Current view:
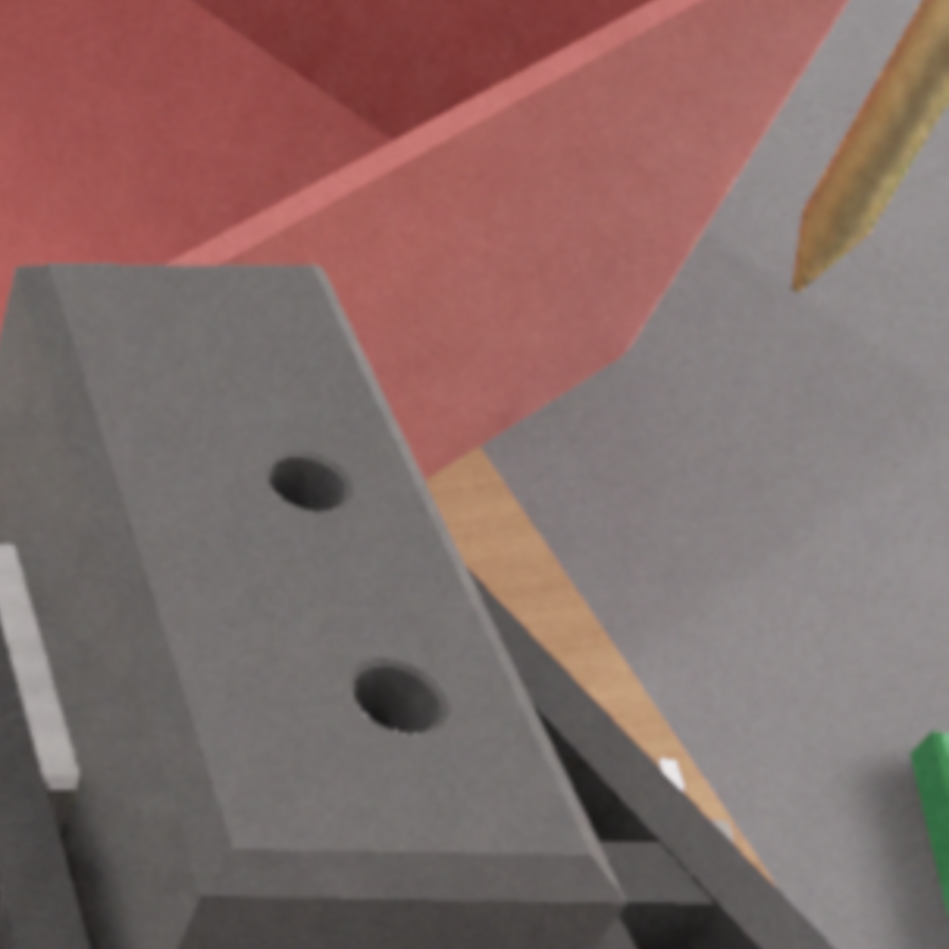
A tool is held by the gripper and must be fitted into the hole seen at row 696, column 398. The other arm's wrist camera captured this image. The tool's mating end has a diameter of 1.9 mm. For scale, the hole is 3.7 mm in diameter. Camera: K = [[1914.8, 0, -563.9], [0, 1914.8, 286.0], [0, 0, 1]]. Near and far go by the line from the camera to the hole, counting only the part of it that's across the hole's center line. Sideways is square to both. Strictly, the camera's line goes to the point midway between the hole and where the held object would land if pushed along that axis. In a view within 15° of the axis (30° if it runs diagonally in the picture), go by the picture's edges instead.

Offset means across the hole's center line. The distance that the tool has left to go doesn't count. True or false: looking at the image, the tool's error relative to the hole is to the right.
True

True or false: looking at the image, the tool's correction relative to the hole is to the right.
False

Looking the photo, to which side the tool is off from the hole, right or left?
Right

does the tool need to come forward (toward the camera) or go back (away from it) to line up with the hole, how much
back, 1 mm

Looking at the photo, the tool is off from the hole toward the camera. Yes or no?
Yes

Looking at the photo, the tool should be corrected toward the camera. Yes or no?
No
